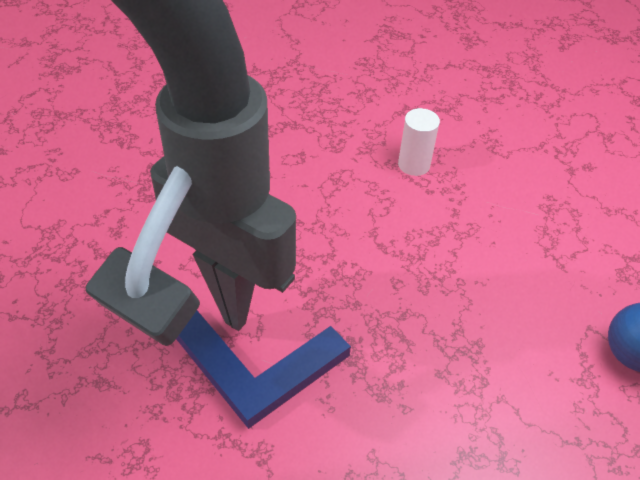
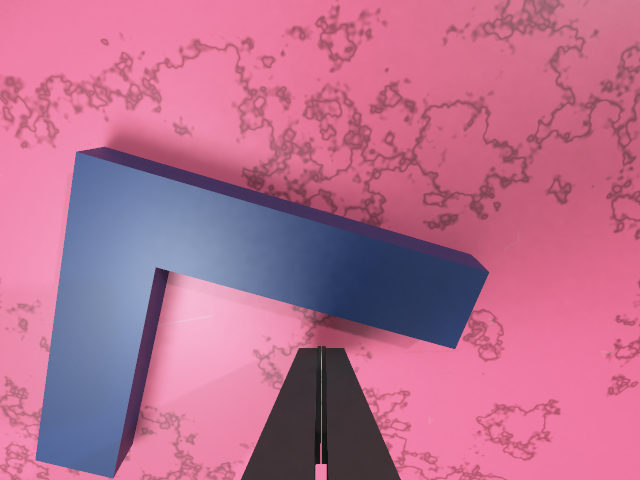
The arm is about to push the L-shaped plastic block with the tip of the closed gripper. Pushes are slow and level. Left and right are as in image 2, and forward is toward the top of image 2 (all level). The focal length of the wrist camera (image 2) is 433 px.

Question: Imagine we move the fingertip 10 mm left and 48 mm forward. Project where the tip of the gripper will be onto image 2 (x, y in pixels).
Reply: (286, 212)

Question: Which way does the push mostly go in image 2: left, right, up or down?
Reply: up

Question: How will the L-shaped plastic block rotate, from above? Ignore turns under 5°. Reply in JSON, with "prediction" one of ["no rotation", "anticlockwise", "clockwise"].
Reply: {"prediction": "anticlockwise"}
